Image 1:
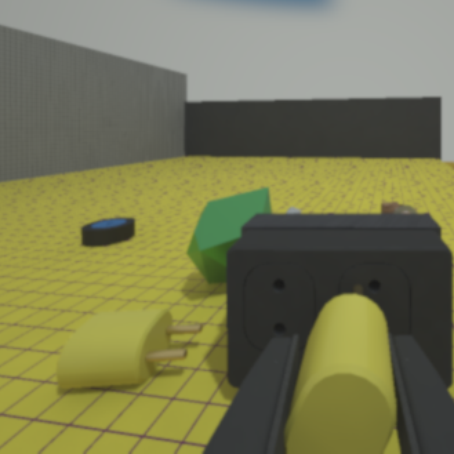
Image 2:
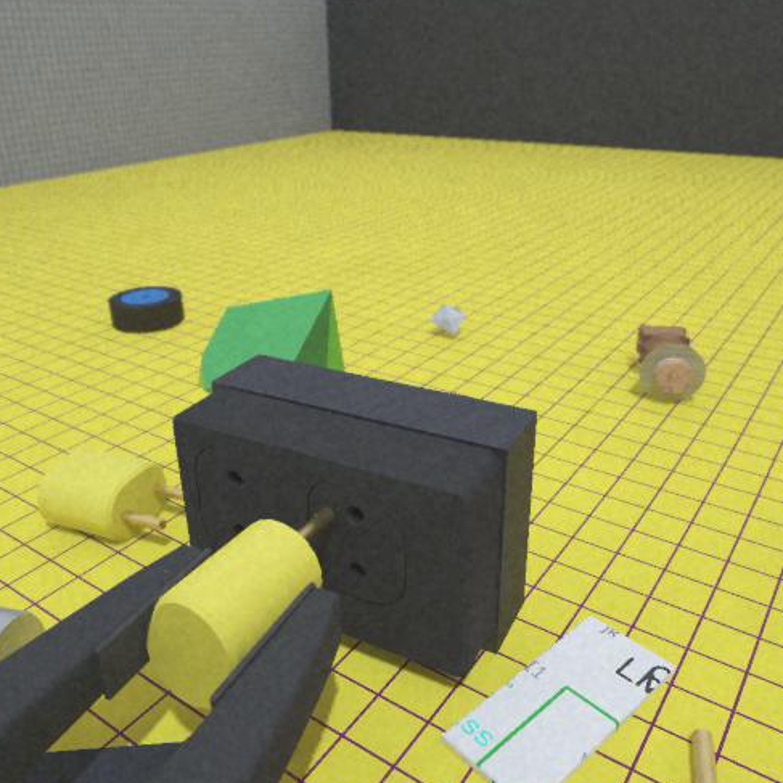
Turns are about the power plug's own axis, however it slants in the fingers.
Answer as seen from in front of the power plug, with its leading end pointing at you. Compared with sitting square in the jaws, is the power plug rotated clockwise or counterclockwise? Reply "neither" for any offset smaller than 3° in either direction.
Counterclockwise
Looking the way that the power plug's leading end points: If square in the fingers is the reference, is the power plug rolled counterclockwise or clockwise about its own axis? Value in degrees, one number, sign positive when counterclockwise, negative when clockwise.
-24.8
